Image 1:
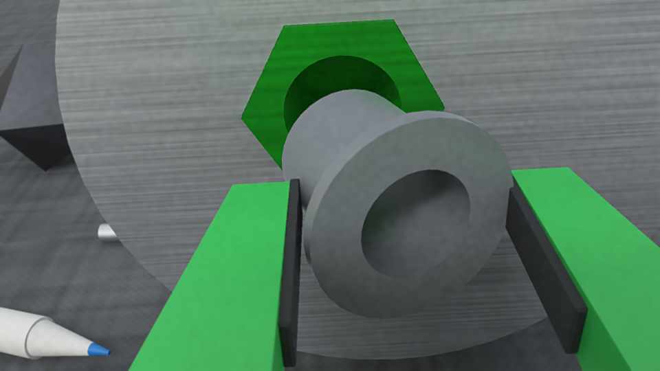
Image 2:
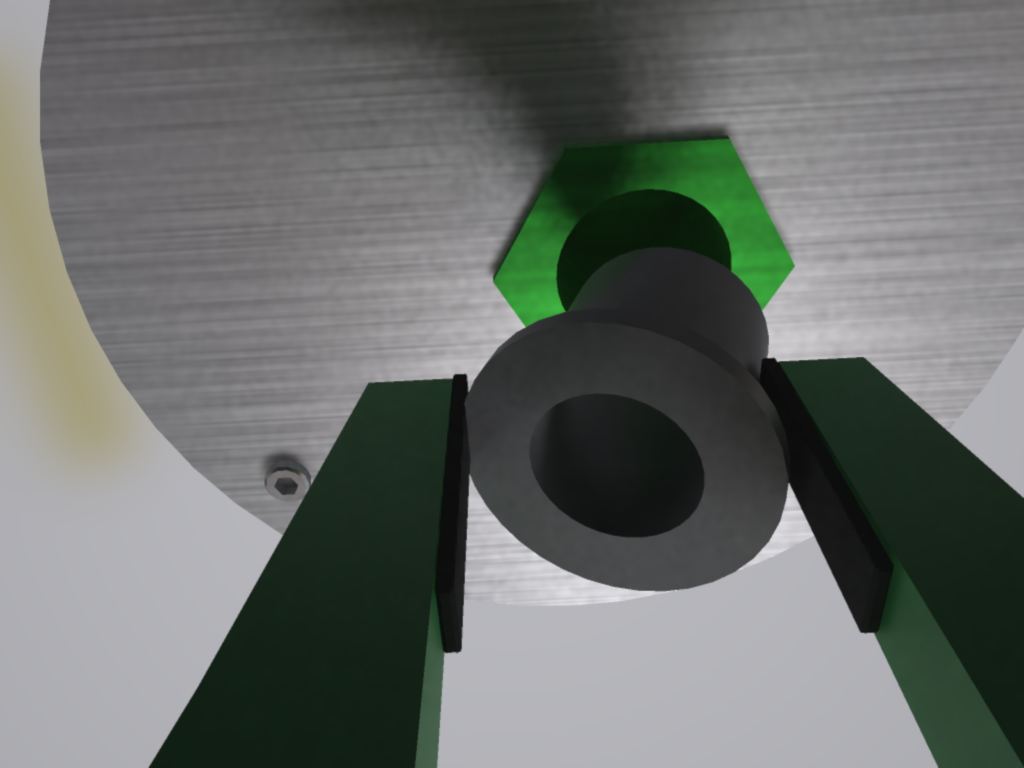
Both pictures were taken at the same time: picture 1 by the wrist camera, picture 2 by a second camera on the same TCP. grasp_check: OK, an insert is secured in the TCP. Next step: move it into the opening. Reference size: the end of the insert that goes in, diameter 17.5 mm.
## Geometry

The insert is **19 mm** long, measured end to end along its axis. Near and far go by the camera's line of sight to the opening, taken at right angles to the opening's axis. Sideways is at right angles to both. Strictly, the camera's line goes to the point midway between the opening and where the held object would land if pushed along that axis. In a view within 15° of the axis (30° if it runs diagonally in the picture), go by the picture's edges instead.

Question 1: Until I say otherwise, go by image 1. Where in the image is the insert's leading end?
(346, 154)
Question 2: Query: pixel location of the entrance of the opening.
(342, 113)
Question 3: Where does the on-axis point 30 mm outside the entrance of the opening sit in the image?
(352, 224)
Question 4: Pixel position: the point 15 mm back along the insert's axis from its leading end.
(399, 207)
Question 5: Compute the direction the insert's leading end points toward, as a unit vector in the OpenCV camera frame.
[-0.36, -0.43, 0.82]
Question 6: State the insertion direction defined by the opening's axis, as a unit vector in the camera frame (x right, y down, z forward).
[-0.01, -0.50, 0.86]
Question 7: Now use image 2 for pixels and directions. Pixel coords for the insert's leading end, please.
(666, 338)
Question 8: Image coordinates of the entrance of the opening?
(643, 274)
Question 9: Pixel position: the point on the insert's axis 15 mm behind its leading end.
(627, 436)
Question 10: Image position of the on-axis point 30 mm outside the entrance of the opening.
(704, 444)
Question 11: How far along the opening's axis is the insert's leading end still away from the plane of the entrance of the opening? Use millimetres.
13.7 mm
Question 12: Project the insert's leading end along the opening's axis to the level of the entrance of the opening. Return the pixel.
(643, 274)
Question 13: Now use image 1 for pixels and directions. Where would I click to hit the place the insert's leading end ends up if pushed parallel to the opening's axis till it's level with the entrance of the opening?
(342, 112)
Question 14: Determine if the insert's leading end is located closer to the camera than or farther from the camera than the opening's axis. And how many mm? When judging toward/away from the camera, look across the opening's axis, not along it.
closer, 0.1 mm
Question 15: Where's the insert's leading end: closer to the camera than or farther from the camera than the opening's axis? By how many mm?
closer, 0.1 mm
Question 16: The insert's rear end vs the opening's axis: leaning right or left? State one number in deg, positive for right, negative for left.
20.7
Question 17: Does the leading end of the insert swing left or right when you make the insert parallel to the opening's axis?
right
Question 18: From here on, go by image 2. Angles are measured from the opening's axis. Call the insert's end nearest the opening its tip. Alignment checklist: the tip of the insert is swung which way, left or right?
right
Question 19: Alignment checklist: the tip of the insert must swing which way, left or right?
left
